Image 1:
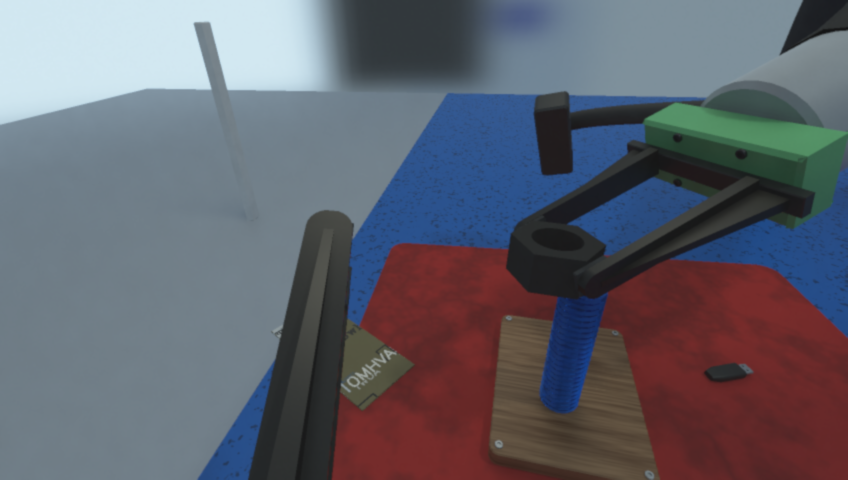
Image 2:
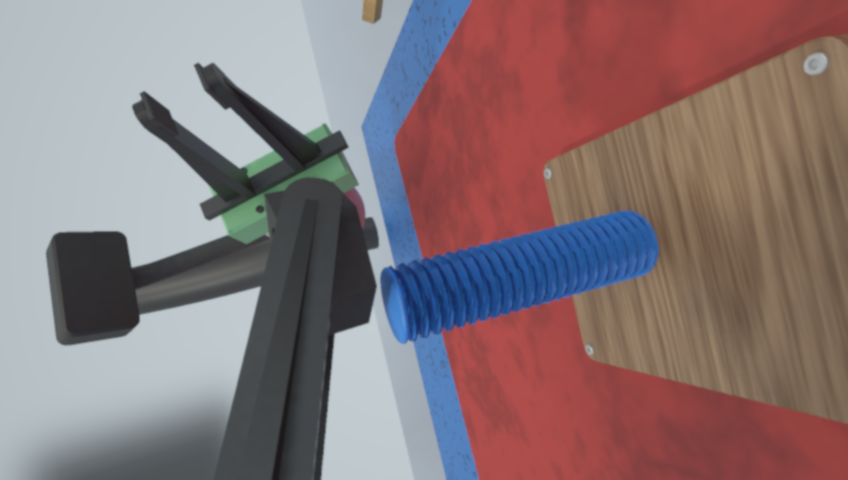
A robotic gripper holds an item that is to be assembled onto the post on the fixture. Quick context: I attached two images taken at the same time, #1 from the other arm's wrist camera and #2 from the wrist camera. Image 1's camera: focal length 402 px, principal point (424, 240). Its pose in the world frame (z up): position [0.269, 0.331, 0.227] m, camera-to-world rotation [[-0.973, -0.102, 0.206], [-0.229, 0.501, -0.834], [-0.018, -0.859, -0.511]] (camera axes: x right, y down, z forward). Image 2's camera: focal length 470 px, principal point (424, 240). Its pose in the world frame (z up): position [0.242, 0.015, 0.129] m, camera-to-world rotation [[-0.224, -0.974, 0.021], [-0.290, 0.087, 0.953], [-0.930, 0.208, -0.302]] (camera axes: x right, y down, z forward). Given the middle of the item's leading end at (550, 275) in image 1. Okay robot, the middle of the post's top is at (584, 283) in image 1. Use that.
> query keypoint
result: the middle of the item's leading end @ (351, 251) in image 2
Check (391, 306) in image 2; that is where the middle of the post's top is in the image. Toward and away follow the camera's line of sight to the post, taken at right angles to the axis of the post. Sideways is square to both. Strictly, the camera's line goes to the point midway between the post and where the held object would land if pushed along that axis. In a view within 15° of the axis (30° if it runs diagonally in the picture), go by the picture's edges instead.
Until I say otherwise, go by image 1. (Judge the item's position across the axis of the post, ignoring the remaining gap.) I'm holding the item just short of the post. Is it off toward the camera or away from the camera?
It's off toward the camera.
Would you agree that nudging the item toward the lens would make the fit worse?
Yes
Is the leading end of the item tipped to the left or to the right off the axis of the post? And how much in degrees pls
Left, 1°
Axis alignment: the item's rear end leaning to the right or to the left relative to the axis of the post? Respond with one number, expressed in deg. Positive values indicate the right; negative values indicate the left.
1
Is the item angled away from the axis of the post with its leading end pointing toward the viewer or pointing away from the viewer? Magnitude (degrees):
Toward, 5°
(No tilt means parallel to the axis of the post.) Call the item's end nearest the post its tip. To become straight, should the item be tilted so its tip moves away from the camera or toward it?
It should be tilted so its tip moves away from the camera.
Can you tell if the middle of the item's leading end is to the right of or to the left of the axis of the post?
Left
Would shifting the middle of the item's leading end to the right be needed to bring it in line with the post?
Yes
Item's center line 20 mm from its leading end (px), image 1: (557, 239)
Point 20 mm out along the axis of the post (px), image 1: (592, 250)
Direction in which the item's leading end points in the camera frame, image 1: [-0.03, 0.89, 0.45]
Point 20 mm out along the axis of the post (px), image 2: (323, 324)
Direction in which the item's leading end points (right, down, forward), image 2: [0.90, -0.23, 0.38]
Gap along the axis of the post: 7.0 mm
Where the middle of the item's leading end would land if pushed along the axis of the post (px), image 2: (373, 246)
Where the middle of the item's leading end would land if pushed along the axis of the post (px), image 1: (548, 286)
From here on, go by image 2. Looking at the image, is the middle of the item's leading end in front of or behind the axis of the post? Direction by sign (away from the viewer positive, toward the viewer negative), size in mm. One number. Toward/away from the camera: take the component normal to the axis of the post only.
5.5
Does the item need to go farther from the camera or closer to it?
Closer to the camera, by 5.5 mm.
